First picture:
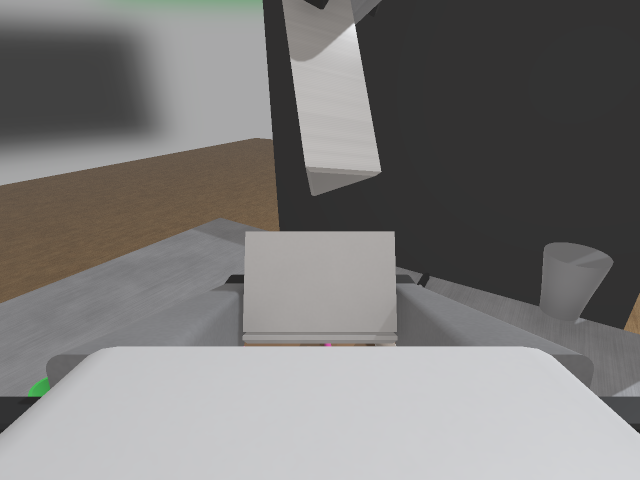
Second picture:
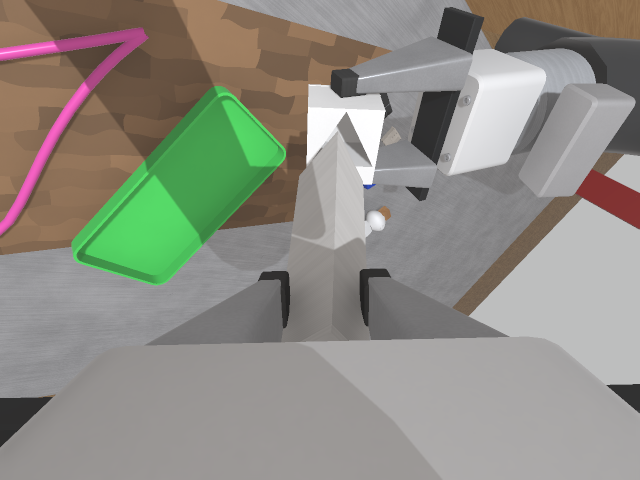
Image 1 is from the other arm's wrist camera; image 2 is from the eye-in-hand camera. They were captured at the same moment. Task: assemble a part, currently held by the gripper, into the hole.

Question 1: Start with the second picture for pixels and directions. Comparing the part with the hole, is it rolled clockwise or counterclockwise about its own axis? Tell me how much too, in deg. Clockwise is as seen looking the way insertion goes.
2° clockwise
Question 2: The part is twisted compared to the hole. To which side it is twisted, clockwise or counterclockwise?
Clockwise
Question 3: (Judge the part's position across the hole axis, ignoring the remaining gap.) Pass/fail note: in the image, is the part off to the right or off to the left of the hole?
Off to the left
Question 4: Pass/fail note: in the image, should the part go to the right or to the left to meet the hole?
To the right
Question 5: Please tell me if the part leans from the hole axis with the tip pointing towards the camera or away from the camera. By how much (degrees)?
7° towards
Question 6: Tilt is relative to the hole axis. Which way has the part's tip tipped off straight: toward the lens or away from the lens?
Toward the lens, by 7°.
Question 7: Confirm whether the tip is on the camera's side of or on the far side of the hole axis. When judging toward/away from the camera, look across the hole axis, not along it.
Camera's side
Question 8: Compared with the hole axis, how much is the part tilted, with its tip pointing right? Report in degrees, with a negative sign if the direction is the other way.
4
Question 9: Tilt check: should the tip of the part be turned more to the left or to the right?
left
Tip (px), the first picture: x=333, y=182
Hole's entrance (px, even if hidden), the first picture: x=320, y=239
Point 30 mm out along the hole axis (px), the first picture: x=320, y=150
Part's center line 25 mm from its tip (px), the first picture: x=323, y=117
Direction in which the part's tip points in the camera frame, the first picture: [0.14, 0.98, -0.17]
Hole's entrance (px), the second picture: x=342, y=149
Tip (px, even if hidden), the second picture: x=333, y=162
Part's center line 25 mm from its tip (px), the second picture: x=331, y=202
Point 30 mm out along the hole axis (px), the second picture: x=346, y=183
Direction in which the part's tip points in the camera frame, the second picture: [0.05, -0.78, 0.62]
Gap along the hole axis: 20.9 mm
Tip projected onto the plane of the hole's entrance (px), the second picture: x=331, y=140
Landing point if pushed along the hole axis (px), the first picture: x=333, y=241
